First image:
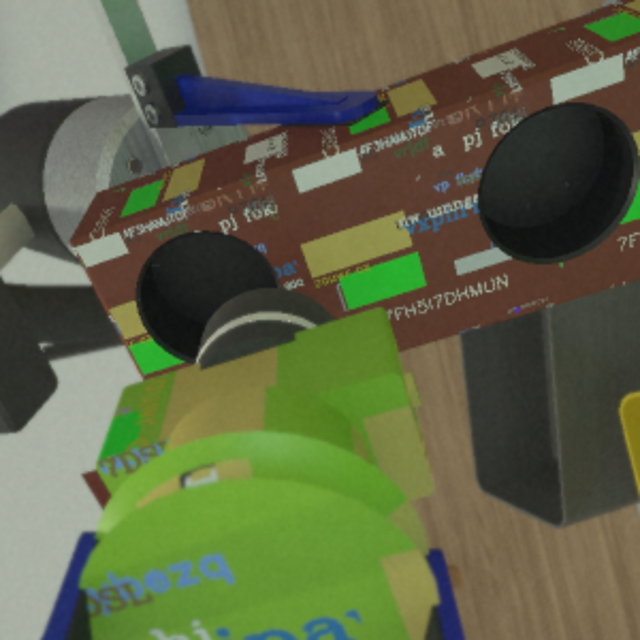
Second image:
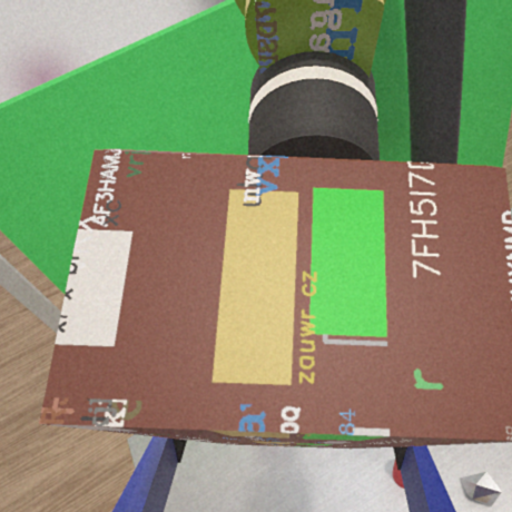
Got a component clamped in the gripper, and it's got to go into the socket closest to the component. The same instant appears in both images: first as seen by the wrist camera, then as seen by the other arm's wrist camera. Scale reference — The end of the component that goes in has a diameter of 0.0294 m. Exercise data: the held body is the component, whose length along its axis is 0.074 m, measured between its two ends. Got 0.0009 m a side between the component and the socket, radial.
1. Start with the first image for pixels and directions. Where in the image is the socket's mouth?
(209, 302)

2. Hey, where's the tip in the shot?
(273, 353)

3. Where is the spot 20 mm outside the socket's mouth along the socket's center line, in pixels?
(202, 345)

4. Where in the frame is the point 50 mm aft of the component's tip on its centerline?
(265, 506)

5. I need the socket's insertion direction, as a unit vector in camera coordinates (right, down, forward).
[-0.02, -0.60, 0.80]

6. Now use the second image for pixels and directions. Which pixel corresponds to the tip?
(313, 181)

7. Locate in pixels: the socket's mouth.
(285, 242)

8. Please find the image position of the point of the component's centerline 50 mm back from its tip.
(311, 12)

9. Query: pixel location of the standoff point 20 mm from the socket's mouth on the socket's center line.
(290, 147)

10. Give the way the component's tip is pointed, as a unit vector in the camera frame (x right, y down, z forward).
[0.00, 0.96, -0.27]

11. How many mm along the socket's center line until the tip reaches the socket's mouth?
22.7 mm

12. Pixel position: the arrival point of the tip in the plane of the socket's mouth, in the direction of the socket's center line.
(310, 275)

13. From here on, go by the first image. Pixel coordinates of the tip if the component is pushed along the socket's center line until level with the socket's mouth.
(274, 304)

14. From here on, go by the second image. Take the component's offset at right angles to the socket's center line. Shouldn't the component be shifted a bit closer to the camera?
Yes

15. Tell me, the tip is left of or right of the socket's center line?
right

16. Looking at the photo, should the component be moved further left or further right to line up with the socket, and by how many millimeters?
Further left, 5.0 mm

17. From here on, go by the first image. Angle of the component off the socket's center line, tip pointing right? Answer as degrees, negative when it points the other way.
1
